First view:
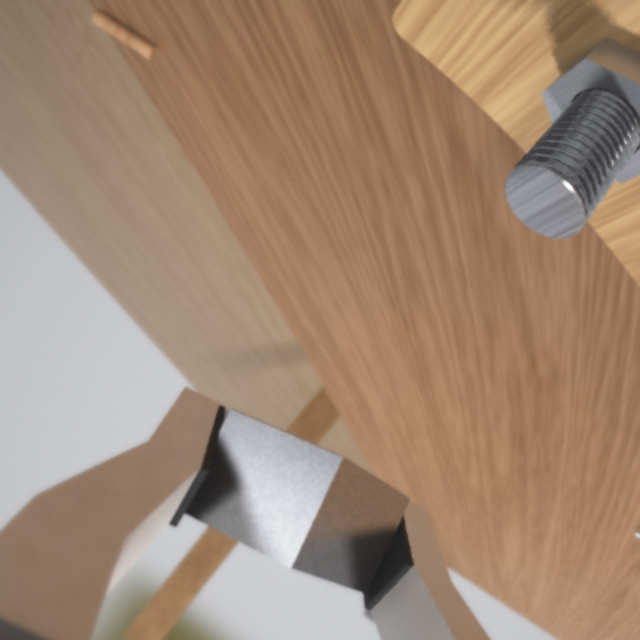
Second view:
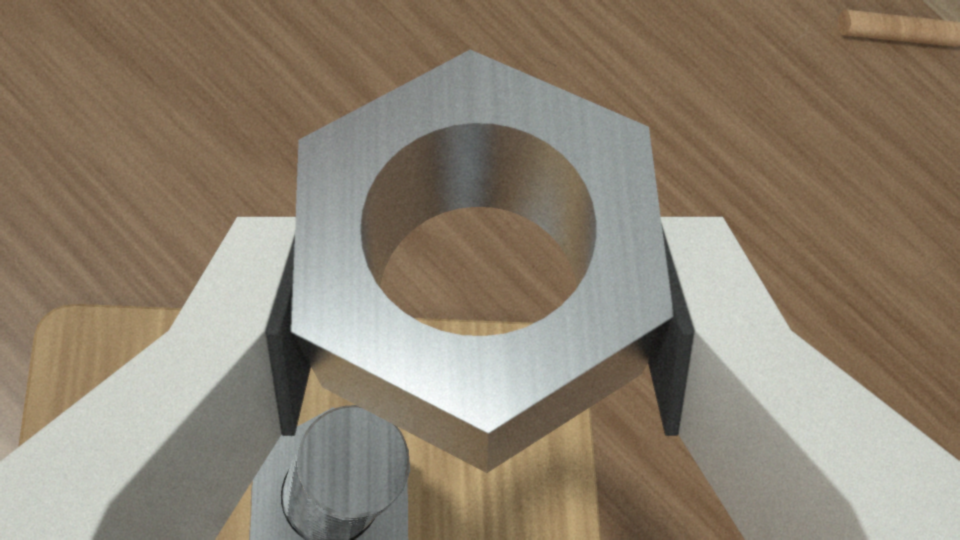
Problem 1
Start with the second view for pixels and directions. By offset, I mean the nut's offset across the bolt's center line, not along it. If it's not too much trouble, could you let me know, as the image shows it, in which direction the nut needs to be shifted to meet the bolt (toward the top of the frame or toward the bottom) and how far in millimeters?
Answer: Toward the bottom of the frame, 4.5 mm
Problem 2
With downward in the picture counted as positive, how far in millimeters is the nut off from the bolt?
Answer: -4.5 mm
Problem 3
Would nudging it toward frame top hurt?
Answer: Yes
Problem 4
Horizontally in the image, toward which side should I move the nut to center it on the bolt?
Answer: The left.
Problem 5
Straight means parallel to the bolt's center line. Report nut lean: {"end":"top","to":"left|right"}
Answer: {"end":"top","to":"left"}
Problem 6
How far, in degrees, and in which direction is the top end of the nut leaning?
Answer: 14° to the left
